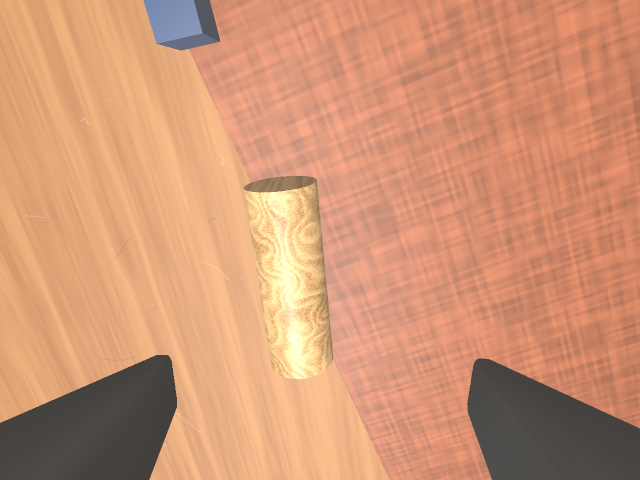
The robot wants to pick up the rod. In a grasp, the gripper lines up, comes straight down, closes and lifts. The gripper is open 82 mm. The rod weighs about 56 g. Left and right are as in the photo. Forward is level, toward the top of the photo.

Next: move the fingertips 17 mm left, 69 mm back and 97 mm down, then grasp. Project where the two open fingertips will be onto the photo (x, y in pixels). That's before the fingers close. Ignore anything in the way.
[219, 367] and [366, 369]

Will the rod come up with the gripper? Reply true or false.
true
